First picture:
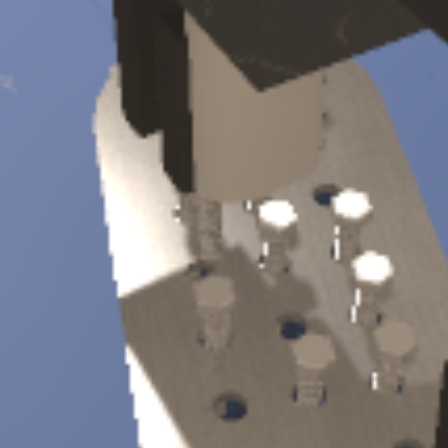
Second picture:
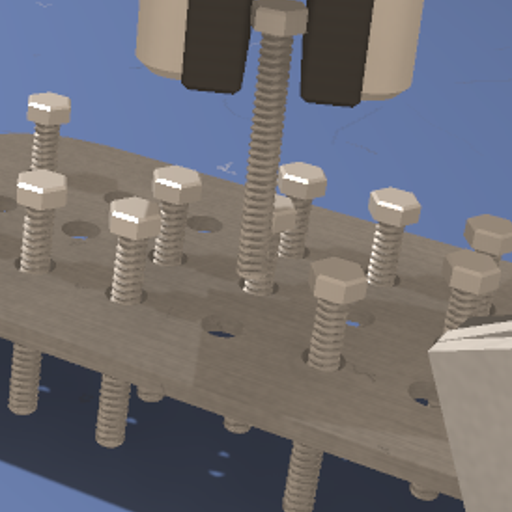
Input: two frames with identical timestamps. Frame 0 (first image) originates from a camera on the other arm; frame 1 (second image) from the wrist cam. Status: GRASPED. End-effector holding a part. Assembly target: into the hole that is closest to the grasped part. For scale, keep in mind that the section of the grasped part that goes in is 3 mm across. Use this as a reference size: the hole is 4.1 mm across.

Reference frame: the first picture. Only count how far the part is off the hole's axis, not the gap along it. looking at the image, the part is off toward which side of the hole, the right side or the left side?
the right side
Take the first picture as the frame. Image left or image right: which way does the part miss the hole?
Image right
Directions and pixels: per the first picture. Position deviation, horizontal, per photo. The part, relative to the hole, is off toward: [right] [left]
Right
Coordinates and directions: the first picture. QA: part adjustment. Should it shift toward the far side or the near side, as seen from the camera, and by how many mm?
Far side, 1.6 mm
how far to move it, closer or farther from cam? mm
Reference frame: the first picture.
farther, 1.6 mm
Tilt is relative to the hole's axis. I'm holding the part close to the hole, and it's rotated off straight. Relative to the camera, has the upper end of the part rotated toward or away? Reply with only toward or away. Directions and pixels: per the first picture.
away
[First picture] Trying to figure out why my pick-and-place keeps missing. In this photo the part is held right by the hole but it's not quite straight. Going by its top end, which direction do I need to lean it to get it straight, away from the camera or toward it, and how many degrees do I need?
Toward the camera, 2°
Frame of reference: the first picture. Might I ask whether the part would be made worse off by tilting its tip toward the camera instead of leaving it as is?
Yes
